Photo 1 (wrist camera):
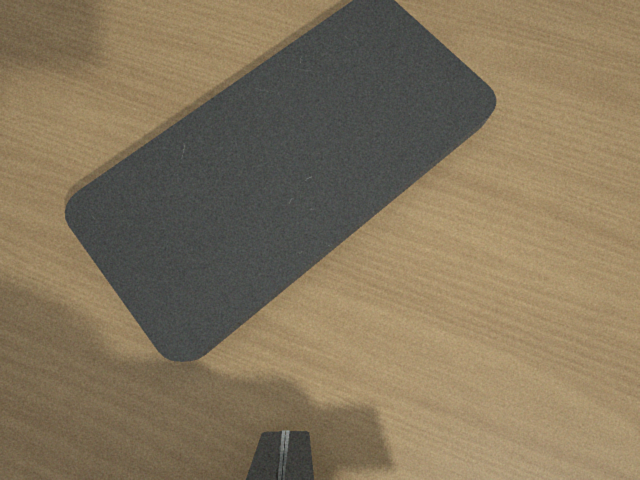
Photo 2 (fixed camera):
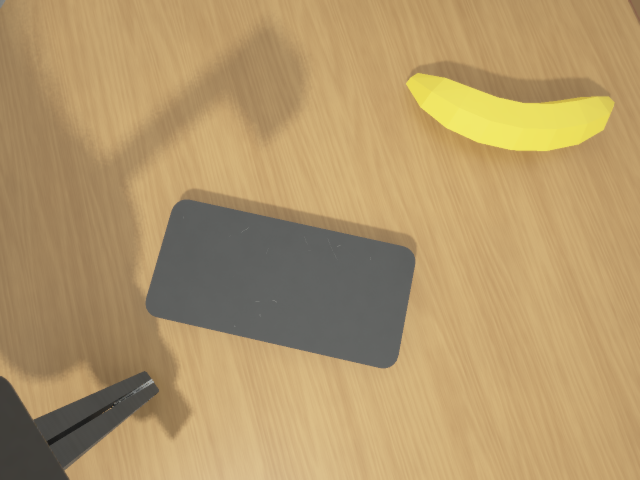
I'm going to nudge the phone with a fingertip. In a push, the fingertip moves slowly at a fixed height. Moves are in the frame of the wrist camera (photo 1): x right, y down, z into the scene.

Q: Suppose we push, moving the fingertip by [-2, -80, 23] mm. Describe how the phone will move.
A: It slides, and turns clockwise by about 15° (seen from above).

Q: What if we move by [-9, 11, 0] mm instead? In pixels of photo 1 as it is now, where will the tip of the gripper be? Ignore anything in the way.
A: [255, 473]
